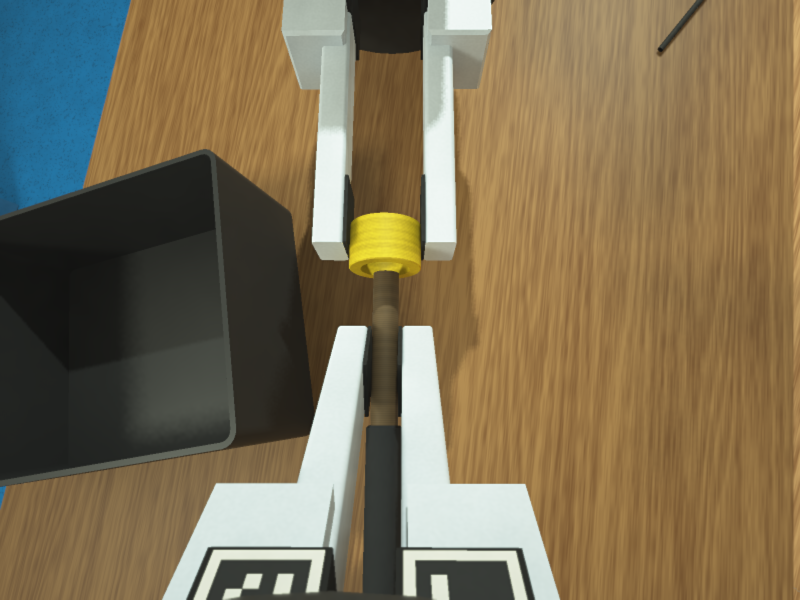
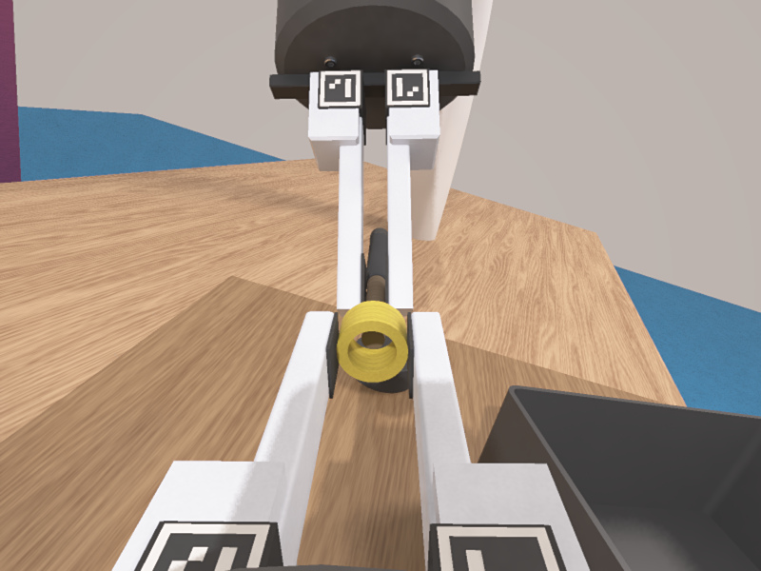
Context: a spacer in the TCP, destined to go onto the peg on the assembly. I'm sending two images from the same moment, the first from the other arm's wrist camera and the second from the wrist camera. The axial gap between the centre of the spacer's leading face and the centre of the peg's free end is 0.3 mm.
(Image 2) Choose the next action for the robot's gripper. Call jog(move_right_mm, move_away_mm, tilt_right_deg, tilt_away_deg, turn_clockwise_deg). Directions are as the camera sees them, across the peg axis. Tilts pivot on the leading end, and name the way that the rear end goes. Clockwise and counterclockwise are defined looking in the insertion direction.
jog(0.0, 3.5, 0, 0, 0)
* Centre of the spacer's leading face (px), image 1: (385, 269)
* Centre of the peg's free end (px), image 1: (386, 274)
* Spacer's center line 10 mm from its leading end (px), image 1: (385, 236)
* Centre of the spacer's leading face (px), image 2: (373, 330)
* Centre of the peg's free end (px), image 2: (373, 339)
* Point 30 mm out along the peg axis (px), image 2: (369, 398)
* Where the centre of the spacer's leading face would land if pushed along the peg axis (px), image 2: (373, 329)
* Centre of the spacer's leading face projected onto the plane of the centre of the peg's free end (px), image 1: (385, 270)

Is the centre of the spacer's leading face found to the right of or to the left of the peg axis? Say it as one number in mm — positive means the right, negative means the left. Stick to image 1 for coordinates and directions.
0

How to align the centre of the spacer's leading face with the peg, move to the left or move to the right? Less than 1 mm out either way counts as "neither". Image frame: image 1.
neither
